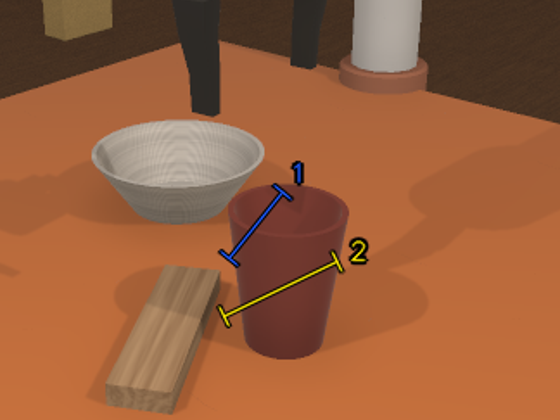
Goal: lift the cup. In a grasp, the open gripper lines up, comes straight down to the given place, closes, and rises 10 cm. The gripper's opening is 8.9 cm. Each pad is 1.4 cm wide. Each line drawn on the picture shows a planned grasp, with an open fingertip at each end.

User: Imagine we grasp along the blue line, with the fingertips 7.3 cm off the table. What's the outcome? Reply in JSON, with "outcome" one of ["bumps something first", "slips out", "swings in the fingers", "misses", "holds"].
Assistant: {"outcome": "holds"}
